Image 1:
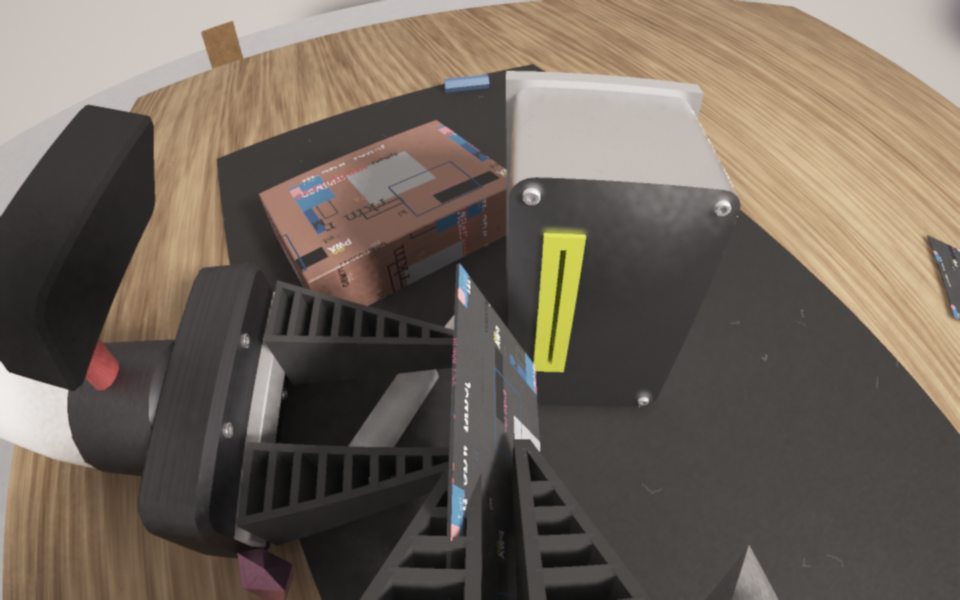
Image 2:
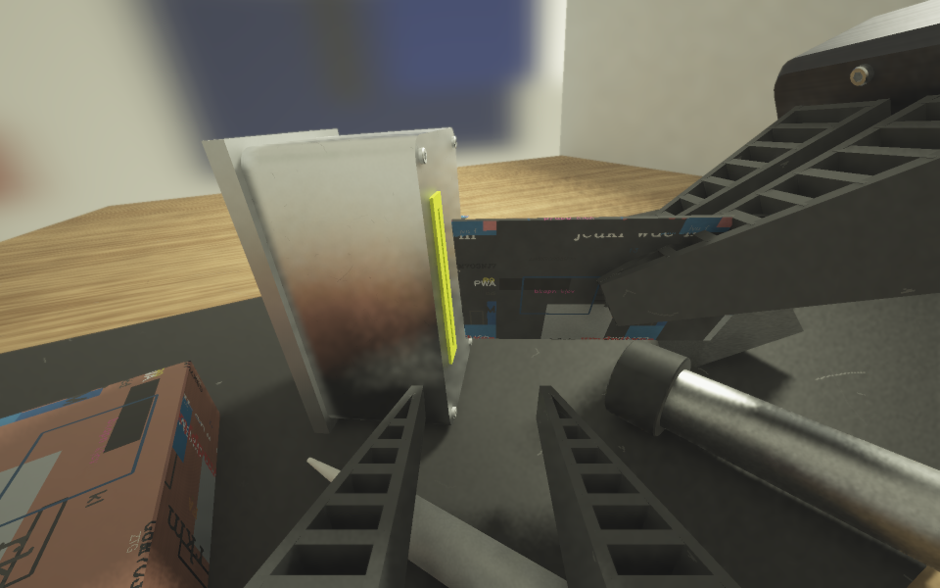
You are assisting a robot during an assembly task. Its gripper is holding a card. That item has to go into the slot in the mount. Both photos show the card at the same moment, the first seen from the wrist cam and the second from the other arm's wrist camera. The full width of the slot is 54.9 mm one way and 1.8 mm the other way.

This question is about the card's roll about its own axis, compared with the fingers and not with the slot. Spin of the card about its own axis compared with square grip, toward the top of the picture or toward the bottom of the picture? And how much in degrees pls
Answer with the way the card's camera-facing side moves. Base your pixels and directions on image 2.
down, 25°
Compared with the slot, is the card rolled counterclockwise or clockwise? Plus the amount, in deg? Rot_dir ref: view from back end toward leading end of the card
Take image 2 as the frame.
counterclockwise, 23°
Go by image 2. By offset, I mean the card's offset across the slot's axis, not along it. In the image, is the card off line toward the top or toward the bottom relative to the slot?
Toward the bottom
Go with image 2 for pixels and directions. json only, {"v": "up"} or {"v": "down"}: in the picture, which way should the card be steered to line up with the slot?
{"v": "up"}
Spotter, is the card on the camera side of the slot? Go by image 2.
Yes
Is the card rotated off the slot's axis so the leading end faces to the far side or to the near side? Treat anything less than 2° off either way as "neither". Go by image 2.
near side
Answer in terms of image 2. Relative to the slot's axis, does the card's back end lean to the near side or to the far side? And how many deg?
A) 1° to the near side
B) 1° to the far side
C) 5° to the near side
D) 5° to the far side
D
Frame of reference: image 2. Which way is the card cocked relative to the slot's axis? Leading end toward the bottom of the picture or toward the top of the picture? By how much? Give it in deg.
0°
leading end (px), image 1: [501, 321]
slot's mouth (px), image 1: [555, 315]
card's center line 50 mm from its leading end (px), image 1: [505, 490]
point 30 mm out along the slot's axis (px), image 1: [557, 400]
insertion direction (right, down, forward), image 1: [0.07, -0.77, 0.63]
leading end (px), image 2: [459, 290]
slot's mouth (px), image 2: [446, 284]
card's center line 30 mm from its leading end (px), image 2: [558, 290]
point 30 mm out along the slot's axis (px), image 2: [530, 284]
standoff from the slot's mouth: 8 mm
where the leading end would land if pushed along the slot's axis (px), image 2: [434, 290]
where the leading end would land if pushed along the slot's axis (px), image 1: [502, 300]
